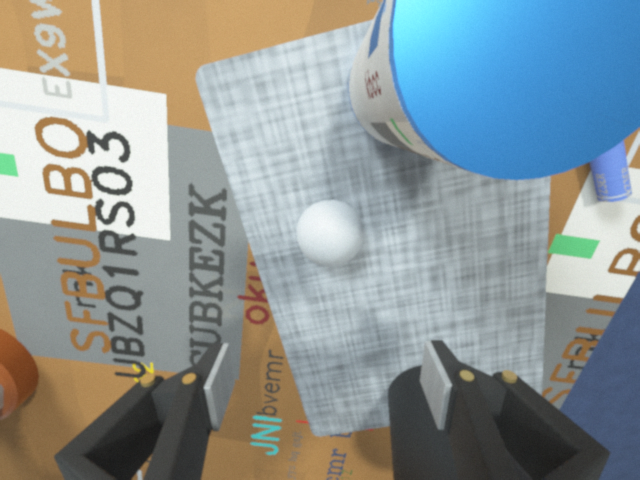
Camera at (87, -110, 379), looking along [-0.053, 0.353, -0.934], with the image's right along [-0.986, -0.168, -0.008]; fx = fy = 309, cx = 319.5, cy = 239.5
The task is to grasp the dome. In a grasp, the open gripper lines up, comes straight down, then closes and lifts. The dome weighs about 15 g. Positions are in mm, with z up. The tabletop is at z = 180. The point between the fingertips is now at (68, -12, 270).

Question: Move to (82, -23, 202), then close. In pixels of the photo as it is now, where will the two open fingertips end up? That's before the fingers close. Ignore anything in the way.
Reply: (240, 268) and (373, 266)

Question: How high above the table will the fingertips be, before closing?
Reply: 22 mm

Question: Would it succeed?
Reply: No
